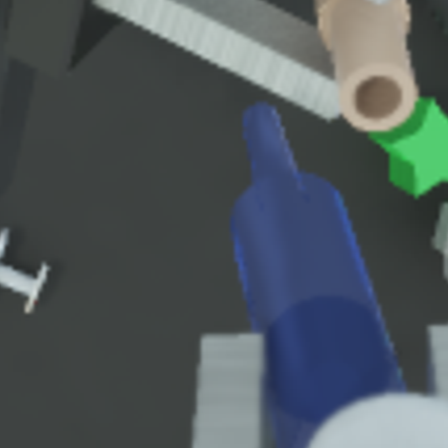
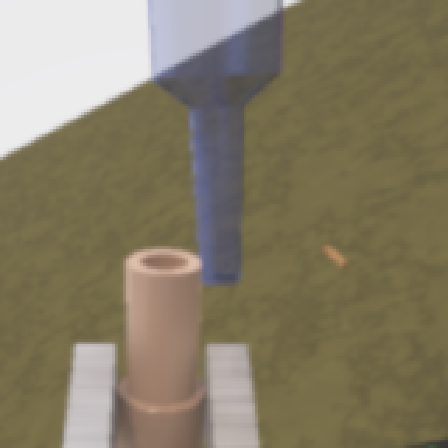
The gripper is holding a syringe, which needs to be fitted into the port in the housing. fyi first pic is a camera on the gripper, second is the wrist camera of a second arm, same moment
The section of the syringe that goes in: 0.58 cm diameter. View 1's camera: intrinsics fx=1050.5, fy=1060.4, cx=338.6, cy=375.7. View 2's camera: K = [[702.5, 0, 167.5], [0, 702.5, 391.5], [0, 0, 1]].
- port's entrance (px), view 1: (377, 98)
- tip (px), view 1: (260, 119)
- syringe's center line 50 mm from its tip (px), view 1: (334, 390)
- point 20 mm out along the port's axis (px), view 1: (394, 190)
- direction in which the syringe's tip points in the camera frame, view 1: [-0.20, -0.70, 0.68]
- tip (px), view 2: (220, 280)
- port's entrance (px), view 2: (164, 261)
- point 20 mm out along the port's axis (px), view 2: (167, 106)
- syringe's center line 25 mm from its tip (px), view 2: (215, 44)
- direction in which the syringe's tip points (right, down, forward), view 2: [0.05, 0.92, 0.40]
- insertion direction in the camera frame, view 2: [-0.02, 0.87, 0.49]
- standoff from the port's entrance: 3 mm
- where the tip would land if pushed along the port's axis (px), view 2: (218, 303)
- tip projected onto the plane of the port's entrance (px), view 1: (259, 107)
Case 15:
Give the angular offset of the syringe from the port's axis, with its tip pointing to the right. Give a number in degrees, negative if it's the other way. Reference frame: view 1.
-7
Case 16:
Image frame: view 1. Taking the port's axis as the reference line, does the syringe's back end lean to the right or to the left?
right
